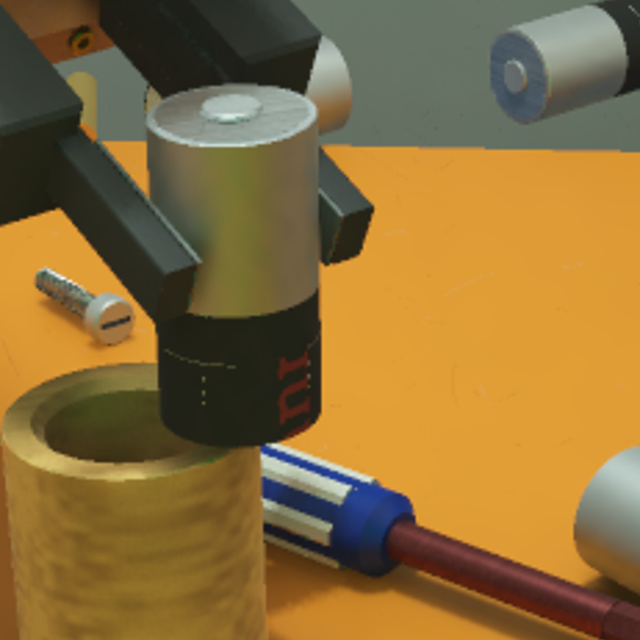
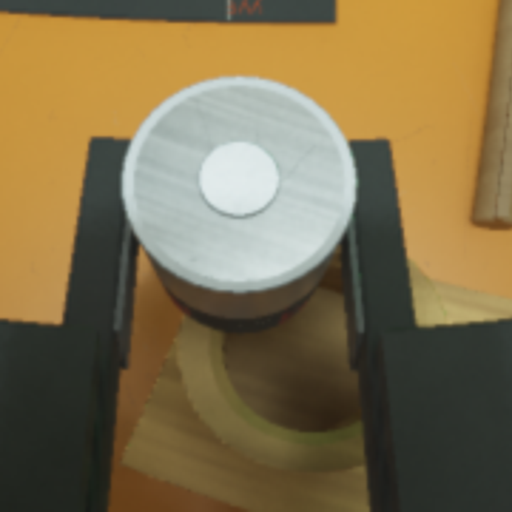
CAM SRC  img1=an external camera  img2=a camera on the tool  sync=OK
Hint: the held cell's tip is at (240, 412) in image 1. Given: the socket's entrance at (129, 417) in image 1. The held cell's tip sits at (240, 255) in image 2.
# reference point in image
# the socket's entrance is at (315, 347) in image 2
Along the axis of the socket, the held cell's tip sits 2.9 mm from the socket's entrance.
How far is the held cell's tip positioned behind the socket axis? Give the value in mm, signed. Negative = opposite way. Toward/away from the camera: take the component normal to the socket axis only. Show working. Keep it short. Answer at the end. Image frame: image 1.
Tip at (240, 412), socket at (129, 417)
Gap along the axis ≈ 2.9 mm
Pushed straight in, it lands at (241, 428)
Its miss has a component of 17.2 px toward the viewer
Scale that way ≈ 2.77 px/mm
Offset = 17.2 / 2.77 = 6.2 mm
Answer: -6.2
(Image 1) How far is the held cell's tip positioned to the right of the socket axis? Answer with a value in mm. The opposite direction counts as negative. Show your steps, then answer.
Tip at (240, 412), socket at (129, 417)
Gap along the axis ≈ 2.9 mm
Pushed straight in, it lands at (241, 428)
Its miss has a component of 110.8 px to the right
Scale that way ≈ 6.17 px/mm
Offset = 110.8 / 6.17 = 18.0 mm
Answer: 18.0
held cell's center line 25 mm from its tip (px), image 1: (236, 267)
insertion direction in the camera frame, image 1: [0.06, 0.84, 0.54]
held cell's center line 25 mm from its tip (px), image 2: (239, 224)
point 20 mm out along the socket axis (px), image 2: (325, 336)
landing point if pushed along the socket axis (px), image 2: (240, 258)
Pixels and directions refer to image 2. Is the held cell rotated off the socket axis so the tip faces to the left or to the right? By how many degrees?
0°
